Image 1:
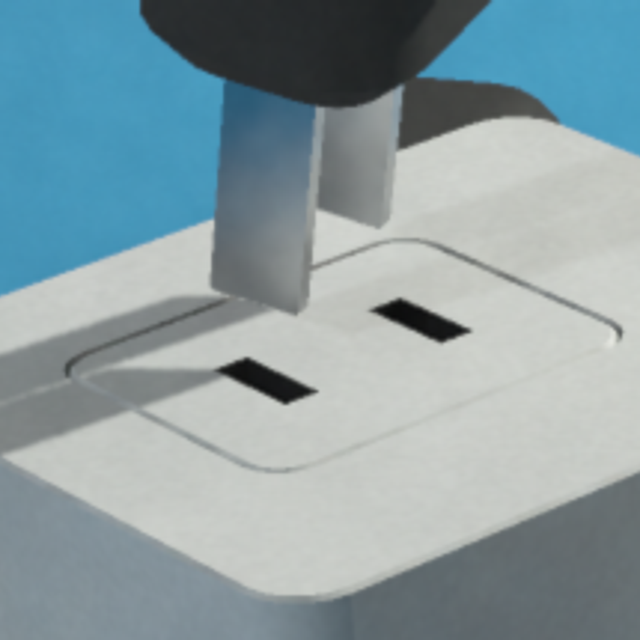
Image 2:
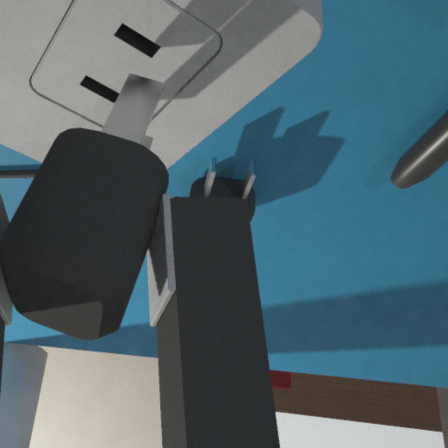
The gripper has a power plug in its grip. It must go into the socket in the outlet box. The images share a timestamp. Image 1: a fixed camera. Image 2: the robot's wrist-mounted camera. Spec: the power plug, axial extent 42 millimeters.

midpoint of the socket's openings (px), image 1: (344, 350)
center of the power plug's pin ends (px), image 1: (300, 257)
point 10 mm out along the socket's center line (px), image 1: (333, 205)
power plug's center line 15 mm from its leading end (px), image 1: (317, 52)
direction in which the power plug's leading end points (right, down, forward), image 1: [-0.11, 0.76, 0.64]
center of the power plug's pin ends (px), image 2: (142, 109)
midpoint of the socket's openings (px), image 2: (117, 66)
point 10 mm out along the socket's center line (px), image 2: (109, 110)
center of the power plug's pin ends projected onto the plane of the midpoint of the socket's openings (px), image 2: (144, 95)
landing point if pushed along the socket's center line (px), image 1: (304, 305)
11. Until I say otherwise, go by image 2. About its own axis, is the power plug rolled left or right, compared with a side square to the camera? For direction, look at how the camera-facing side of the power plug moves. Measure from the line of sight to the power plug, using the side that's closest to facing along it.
left
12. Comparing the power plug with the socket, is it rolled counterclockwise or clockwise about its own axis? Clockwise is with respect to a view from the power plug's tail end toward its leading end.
counterclockwise
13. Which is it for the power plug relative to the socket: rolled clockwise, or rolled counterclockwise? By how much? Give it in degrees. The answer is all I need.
counterclockwise, 27°
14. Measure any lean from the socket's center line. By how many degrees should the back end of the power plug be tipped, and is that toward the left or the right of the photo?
11°, toward the right.
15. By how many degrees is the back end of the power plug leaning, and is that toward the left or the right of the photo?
11°, toward the left.
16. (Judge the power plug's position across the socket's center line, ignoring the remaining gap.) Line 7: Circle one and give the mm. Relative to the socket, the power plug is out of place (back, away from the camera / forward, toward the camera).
Back, away from the camera, 5 mm
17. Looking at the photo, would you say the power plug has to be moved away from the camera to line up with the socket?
No
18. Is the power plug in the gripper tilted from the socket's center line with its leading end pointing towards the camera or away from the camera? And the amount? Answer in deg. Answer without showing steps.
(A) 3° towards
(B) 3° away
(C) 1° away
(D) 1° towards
B
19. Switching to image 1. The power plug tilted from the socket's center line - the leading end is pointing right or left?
left
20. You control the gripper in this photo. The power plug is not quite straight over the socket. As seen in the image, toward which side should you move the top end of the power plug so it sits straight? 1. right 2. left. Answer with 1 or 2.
2
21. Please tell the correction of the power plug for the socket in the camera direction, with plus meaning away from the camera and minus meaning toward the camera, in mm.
-7 mm
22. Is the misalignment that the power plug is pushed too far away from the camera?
Yes
